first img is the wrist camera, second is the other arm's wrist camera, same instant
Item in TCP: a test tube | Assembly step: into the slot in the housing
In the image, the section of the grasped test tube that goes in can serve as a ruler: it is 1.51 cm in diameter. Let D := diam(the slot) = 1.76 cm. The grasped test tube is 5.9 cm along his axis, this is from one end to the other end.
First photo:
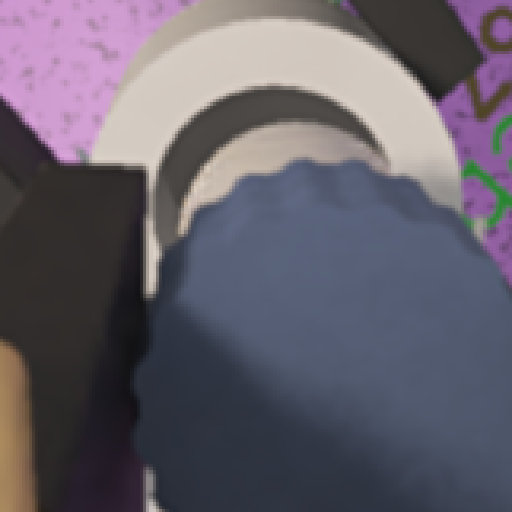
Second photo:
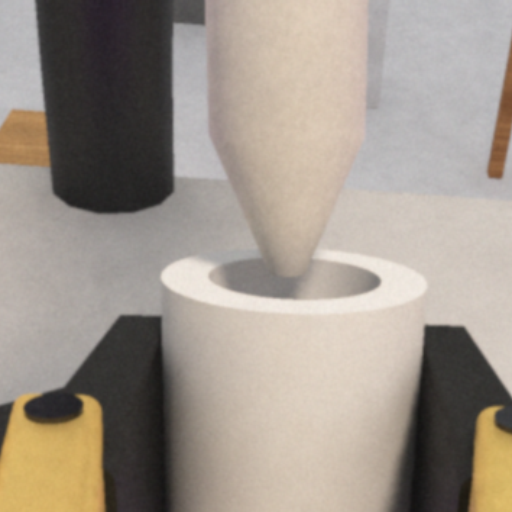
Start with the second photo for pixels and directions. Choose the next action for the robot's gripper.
It's lined up and straight, so guide it straight in.
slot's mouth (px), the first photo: (275, 208)
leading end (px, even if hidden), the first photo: (288, 205)
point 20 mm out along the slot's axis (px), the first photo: (282, 265)
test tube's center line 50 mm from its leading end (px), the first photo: (331, 365)
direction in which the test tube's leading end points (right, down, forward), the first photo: [-0.14, -0.18, 0.97]
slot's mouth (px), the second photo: (295, 277)
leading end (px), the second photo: (287, 272)
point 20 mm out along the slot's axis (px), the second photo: (301, 69)
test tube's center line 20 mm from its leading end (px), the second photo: (287, 64)
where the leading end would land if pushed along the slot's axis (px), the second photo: (287, 275)
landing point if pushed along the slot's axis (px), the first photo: (288, 204)
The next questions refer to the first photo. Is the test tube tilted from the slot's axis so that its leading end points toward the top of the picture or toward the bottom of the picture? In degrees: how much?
down, 1 degree
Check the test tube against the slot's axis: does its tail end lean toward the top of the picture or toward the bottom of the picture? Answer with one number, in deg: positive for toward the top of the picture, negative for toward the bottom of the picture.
1
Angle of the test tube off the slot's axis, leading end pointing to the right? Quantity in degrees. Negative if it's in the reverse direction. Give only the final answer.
-1
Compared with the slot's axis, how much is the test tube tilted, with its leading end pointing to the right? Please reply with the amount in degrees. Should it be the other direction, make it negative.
-1
